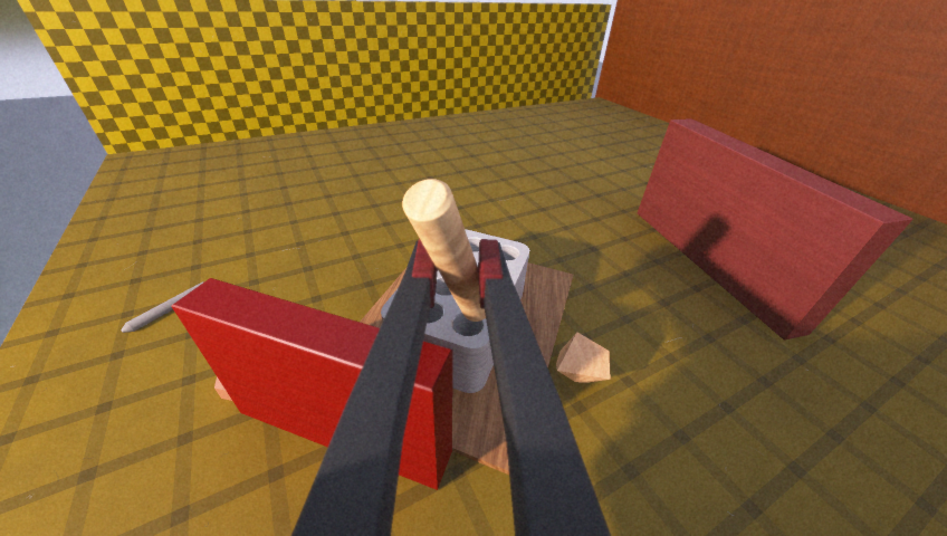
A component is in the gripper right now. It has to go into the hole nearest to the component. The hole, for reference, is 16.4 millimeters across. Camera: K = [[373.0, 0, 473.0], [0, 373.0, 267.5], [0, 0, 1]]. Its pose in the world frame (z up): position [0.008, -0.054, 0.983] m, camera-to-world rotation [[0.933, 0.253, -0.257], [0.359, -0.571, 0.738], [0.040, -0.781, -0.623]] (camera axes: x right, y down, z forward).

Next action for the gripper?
Swing the component's back end 11° to the right and 25° away from the viewer, pivoting on its leading end. Move the component 4.2 mm to the left and 0.7 mm toward the viewer. Then guide it straight in.

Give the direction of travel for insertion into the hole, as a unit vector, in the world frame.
[0.00, 0.00, -1.00]

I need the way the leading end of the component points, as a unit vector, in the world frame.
[0.04, 0.46, -0.89]

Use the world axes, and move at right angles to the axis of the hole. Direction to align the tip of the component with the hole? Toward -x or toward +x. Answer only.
-x

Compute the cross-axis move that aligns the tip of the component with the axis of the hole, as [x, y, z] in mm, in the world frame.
[-3.8, -2.1, 0.0]

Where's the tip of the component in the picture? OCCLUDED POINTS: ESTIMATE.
(476, 308)

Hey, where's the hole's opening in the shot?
(468, 323)

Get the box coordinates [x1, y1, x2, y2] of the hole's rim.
[452, 312, 483, 335]

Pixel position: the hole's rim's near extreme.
(467, 335)

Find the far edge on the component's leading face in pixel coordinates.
(476, 297)

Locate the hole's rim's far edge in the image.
(468, 312)

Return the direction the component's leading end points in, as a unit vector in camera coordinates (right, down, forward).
[0.17, 0.44, 0.88]

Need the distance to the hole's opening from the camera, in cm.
20.1 cm

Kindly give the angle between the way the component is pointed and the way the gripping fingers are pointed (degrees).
62

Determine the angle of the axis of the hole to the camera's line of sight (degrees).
43

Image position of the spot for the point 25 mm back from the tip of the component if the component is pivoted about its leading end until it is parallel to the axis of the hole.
(479, 270)

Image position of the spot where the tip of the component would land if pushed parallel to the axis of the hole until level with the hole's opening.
(476, 323)

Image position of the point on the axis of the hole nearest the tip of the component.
(468, 308)

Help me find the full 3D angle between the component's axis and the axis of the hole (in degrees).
27
